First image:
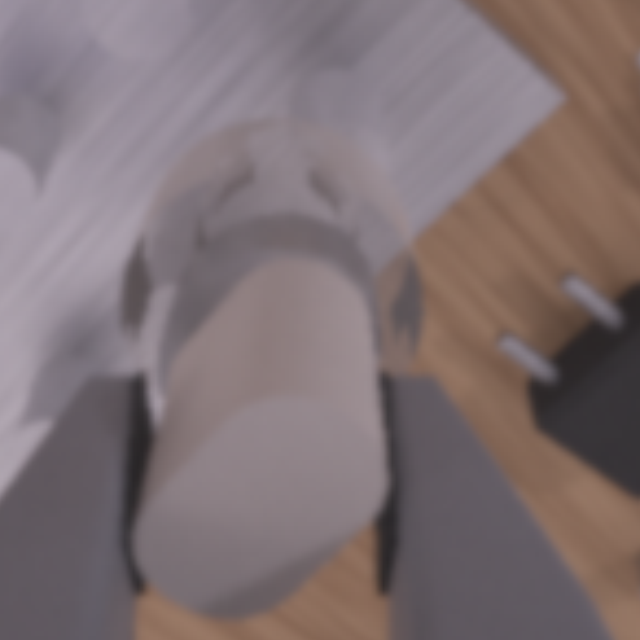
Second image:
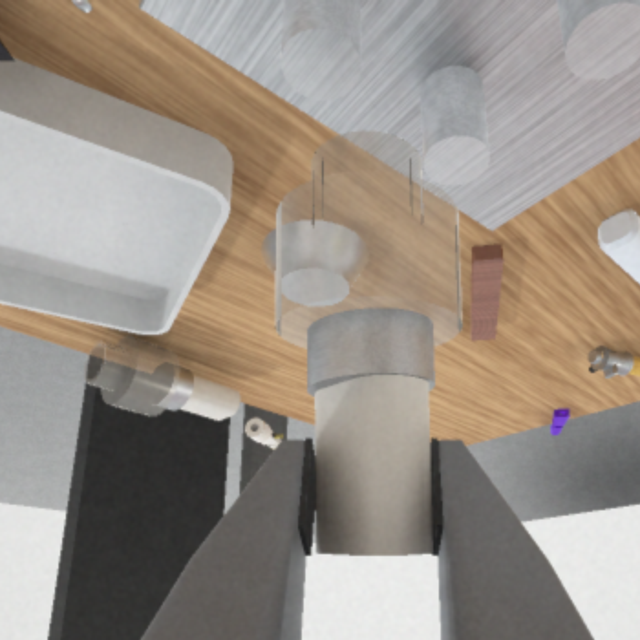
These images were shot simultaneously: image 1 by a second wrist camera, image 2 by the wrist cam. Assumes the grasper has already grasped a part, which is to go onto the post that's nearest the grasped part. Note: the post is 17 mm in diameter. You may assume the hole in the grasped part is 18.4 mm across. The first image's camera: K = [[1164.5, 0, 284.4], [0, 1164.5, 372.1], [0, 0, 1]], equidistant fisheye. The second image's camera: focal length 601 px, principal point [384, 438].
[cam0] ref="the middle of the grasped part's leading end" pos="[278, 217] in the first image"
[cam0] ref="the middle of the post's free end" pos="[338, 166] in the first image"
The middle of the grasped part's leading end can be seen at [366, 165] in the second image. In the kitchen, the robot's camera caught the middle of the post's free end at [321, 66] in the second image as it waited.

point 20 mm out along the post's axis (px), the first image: [341, 226]
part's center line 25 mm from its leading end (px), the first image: [273, 281]
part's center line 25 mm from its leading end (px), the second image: [368, 280]
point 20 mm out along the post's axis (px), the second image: [319, 141]
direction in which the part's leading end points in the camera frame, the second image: [-0.02, -0.99, 0.14]
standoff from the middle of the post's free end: 23 mm
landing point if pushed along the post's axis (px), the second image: [365, 79]
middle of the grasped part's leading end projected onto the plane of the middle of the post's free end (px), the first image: [281, 149]
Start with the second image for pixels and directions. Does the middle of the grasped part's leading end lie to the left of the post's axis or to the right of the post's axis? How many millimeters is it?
right, 10 mm
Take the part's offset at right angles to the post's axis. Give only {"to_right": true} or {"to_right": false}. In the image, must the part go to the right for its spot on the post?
{"to_right": false}
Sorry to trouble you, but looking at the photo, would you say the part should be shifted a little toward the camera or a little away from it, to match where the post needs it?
toward
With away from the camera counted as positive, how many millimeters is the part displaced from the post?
3 mm
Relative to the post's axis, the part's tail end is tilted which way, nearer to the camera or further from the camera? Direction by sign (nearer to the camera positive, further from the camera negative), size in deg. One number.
-10
